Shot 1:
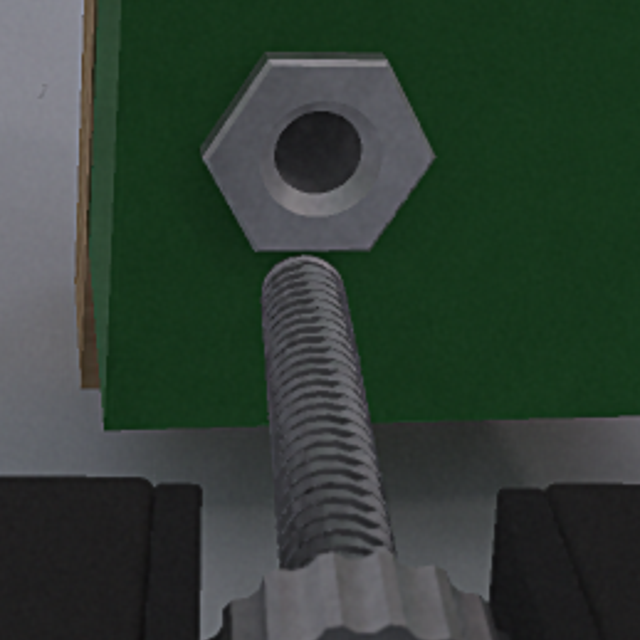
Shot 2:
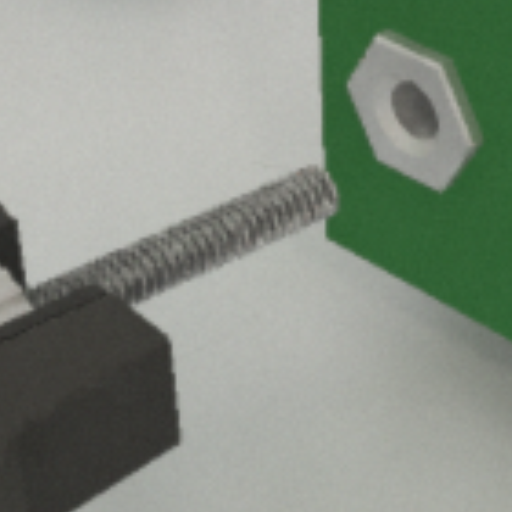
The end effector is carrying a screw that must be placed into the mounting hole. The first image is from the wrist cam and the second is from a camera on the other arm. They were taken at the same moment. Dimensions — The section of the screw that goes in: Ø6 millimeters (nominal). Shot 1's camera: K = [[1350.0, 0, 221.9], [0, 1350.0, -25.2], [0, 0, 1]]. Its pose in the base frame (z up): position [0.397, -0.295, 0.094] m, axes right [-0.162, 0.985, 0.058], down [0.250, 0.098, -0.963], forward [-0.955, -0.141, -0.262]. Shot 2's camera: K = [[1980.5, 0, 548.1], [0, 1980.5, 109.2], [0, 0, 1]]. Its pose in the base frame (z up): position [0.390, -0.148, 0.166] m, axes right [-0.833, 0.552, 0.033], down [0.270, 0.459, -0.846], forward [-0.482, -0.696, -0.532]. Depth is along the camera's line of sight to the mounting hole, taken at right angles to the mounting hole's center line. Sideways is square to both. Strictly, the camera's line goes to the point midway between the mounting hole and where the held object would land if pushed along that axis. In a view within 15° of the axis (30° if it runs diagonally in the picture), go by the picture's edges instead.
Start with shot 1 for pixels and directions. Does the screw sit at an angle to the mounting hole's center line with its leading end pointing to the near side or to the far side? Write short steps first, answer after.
Leading end at [302, 291]
30 mm back along its center line: [341, 588]
If it were straight, that would be at [419, 593]
The difference has a component of 33.2 px to the near side
At about 16.79 px/mm, that's 33.2 / 16.79 = 2.0 mm
Its tail end leans asin(2.0 / 30) = 4° that way, so its leading end points to the far side
=> Far side

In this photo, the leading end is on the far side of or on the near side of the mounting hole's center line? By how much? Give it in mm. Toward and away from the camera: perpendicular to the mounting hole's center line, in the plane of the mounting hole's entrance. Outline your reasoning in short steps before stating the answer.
Shot 1: leading end at [302, 291], mounting hole at [321, 159]
Shot 2: leading end at [322, 189], mounting hole at [406, 115]
Let g be the gap along the axis, d the offset away from shot 1's camera, and s the offset to the right in shot 1
s ≈ -5.2 mm
In shot 1 it looks 7.6 mm out along the axis: 0.44 g + 0.9 d + 0.05 s = 7.6
In shot 2 it looks 11.4 mm out along the axis: 0.79 g + 0.18 d - 0.59 s = 11.4
Solving: g = 9.6 mm, d = 4.0 mm
=> 4.0 mm to the far side

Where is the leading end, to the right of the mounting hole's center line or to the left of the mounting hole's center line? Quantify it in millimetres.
5.2 mm left

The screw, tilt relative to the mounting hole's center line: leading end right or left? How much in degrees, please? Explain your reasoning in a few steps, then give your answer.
Leading end at [302, 291]
30 mm back along its center line: [341, 588]
If it were straight, that would be at [419, 593]
The difference has a component of 68.0 px left
At about 20.59 px/mm, that's 68.0 / 20.59 = 3.3 mm
Its tail end leans asin(3.3 / 30) = 6° that way, so its leading end points right
=> 6° right
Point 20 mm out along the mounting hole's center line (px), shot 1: [387, 288]
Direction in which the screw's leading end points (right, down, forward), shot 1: [-0.01, -0.25, 0.97]
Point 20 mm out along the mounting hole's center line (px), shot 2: [267, 195]
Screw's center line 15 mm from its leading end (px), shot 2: [203, 243]
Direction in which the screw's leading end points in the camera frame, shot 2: [0.73, -0.33, 0.60]
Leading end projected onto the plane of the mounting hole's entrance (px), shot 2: [386, 151]
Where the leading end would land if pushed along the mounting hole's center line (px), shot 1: [278, 229]
